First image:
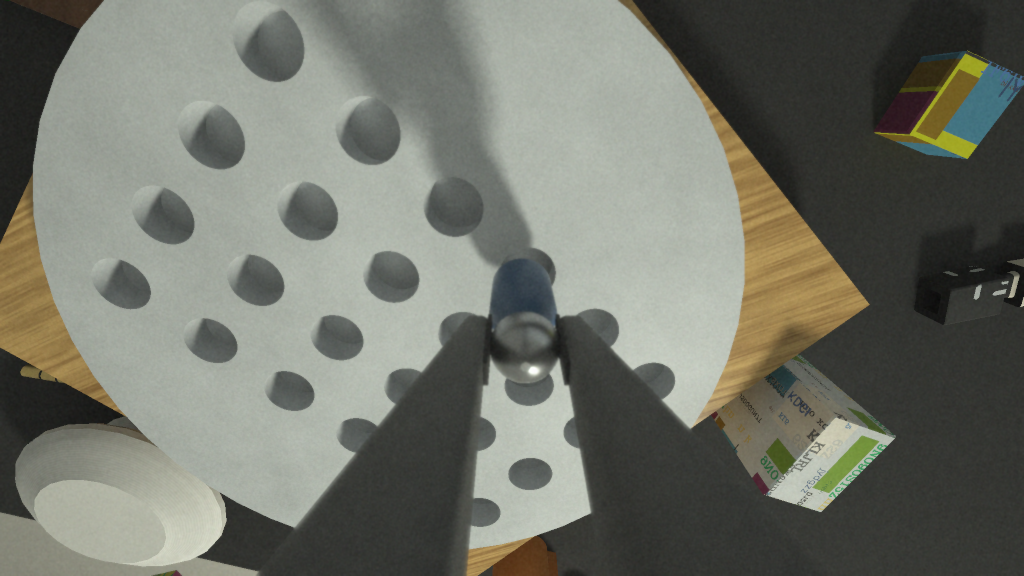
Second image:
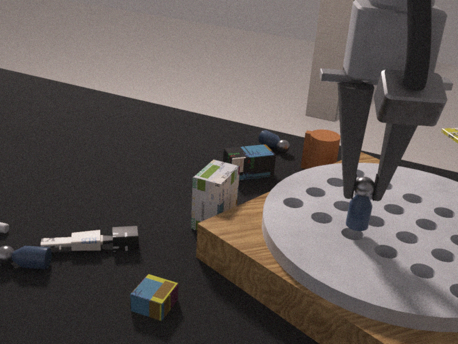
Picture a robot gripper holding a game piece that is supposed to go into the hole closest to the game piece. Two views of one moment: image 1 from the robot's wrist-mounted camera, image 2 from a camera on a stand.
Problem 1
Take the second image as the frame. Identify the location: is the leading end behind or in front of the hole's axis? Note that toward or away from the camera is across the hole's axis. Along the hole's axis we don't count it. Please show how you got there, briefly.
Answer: The second image: leading end at (356, 225), hole at (352, 233)
The first image: leading end at (521, 285), hole at (527, 274)
Let g be the gap along the axis, d the offset away from the second image's camera, and s the offset to the right in the second image
s ≈ 2.0 mm
In the second image it looks 7.5 mm out along the axis: 0.85 g + 0.52 d = 7.5
In the first image it looks 3.3 mm out along the axis: 0.37 g + 0.87 d - 0.32 s = 3.3
Solving: g = 8.2 mm, d = 1.0 mm
Final answer: behind
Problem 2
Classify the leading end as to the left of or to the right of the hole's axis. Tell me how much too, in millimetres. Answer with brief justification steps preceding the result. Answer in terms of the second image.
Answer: Leading end at (356, 225), hole at (352, 233)
Gap along the axis ≈ 8.1 mm
Pushed straight in, it lands at (355, 233)
Its miss has a component of 2.5 px to the right
Scale that way ≈ 1.24 px/mm
Offset = 2.5 / 1.24 = 2.0 mm
Final answer: 2.0 mm right
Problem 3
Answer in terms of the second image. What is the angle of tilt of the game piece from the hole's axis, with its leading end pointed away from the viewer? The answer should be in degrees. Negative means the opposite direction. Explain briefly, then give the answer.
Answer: If it were straight, the game piece would be seen about 59° from end-on
It's seen about 59° from end-on
Its tail end leans 59 - 59 = 0°
Final answer: 0
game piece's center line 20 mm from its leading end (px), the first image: (523, 314)
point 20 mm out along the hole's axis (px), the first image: (530, 300)
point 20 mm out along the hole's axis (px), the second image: (356, 213)
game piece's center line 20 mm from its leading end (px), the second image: (360, 204)
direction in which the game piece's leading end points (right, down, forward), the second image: [-0.06, 0.89, 0.45]
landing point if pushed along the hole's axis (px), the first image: (520, 275)
